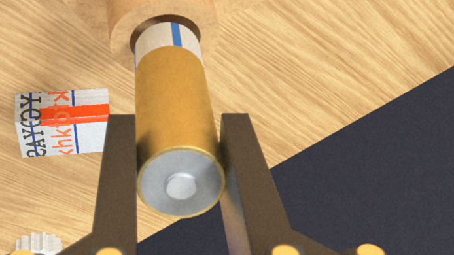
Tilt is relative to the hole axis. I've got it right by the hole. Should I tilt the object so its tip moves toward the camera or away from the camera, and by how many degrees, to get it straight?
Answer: Tip toward the camera, 21°

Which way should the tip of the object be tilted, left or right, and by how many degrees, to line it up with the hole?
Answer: Left, 2 degrees

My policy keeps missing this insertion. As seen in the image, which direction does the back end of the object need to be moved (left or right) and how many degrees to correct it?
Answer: Right, 2 degrees
